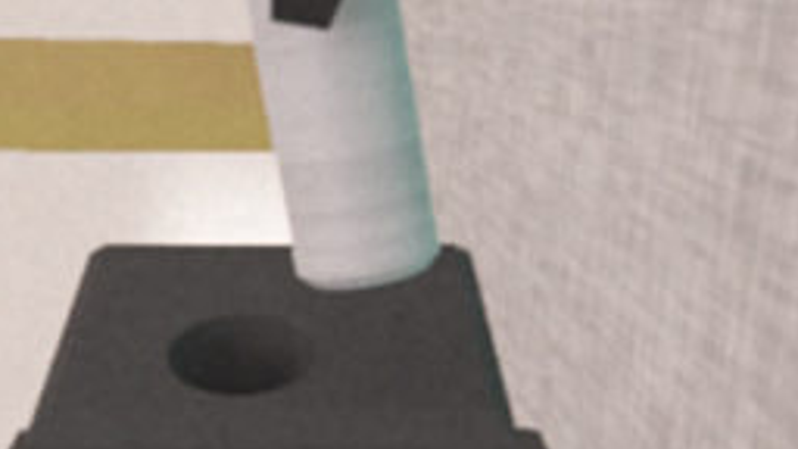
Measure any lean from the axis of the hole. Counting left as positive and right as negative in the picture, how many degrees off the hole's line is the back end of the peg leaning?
10.3°

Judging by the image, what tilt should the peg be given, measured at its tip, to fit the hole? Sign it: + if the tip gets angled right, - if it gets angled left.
-10.3°

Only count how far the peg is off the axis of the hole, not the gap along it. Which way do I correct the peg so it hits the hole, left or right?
left

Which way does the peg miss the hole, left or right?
right

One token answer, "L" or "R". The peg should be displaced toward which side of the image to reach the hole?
L

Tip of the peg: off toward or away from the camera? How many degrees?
Toward, 16.7°

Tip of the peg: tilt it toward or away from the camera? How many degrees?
Away, 16.7°
